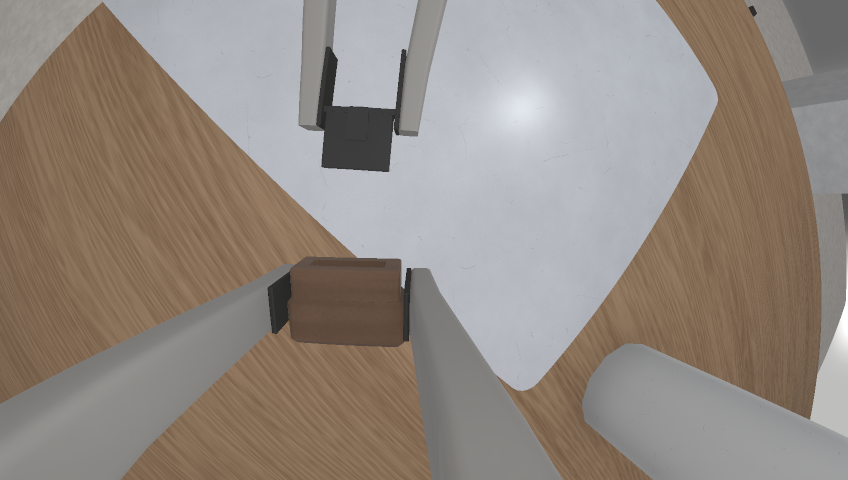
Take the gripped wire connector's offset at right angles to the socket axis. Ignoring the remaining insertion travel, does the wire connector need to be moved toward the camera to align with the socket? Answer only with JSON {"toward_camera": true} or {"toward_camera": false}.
{"toward_camera": true}
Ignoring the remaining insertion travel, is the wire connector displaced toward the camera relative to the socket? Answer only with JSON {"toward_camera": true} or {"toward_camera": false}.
{"toward_camera": false}
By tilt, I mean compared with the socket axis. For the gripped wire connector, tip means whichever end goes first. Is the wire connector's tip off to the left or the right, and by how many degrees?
The left, 4°
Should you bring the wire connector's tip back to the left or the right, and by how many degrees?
The right, 4°
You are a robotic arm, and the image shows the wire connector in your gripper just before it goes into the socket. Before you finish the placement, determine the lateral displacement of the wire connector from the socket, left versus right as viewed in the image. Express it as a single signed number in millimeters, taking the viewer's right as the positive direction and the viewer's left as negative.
+2 mm
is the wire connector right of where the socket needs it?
yes
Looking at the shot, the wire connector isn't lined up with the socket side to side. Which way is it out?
Right
